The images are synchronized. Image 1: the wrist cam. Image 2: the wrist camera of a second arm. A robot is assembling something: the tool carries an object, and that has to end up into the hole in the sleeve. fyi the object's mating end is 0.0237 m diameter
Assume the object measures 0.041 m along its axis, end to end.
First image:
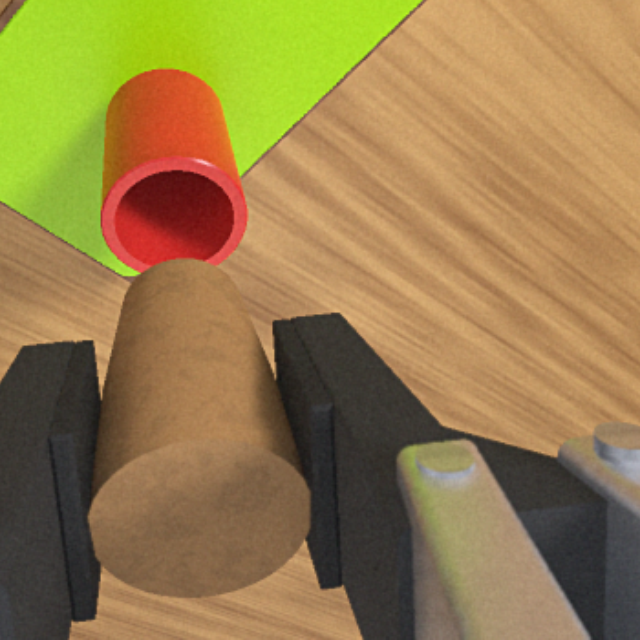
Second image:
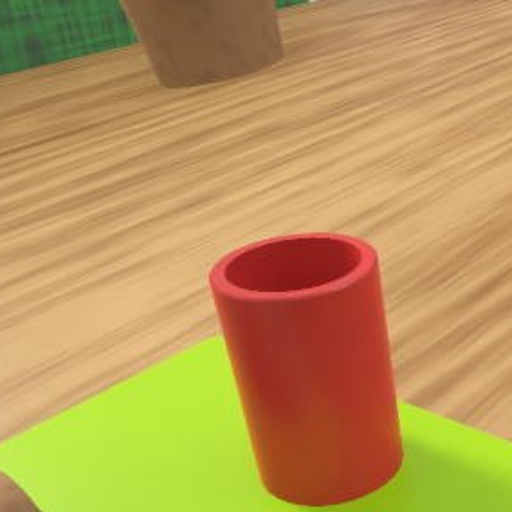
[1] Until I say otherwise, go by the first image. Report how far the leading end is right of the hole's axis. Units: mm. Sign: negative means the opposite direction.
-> -0.2
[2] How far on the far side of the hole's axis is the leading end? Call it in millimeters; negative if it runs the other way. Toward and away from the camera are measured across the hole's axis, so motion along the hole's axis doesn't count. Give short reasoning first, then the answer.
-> The first image: leading end at (182,309), hole at (174,221)
The second image: leading end at (222,69), hole at (293,263)
Let g be the gap along the axis, d the offset away from the first image's camera, and s the offset to the right in the first image
s ≈ -0.2 mm
In the first image it looks 14.2 mm out along the axis: 0.57 g + 0.82 d = 14.2
In the second image it looks 30.1 mm out along the axis: 0.93 g - 0.04 d + 0.37 s = 30.1
Solving: g = 32.2 mm, d = -5.1 mm
So: -5.1
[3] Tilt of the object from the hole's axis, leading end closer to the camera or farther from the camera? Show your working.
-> If it were straight, the object would be seen about 41° from end-on
It's seen about 35° from end-on
Its tail end leans 41 - 35 = 6° closer to the camera, so its leading end points farther from the camera
So: Farther
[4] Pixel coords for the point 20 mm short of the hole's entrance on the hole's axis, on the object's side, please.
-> (180,285)
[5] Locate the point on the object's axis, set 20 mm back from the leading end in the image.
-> (189,394)
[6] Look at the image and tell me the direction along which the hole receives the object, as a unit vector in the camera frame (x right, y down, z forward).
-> [-0.11, -0.55, 0.83]
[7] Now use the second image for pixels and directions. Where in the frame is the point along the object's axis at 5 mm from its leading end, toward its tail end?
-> (211,34)
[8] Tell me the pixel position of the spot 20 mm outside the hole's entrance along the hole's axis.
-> (271,147)
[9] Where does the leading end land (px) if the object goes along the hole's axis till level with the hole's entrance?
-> (265,266)
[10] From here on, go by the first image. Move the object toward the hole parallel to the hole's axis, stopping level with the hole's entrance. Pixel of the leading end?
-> (171,201)
